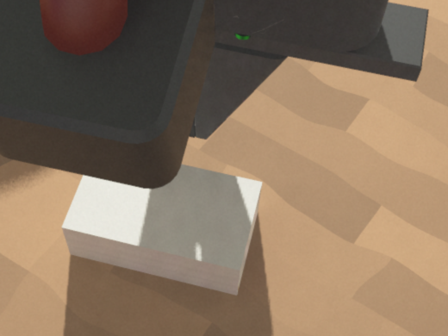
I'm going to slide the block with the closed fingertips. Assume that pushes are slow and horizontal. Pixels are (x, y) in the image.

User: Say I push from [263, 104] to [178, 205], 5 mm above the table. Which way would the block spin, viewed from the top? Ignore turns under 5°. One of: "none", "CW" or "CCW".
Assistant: none
